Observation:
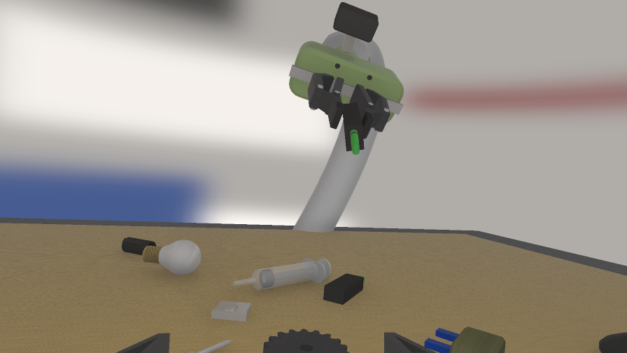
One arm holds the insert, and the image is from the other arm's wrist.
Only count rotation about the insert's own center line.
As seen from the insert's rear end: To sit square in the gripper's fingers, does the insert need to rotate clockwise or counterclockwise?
Counterclockwise

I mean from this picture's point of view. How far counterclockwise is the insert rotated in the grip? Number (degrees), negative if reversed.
27

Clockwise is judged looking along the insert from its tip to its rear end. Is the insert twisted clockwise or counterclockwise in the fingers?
Counterclockwise
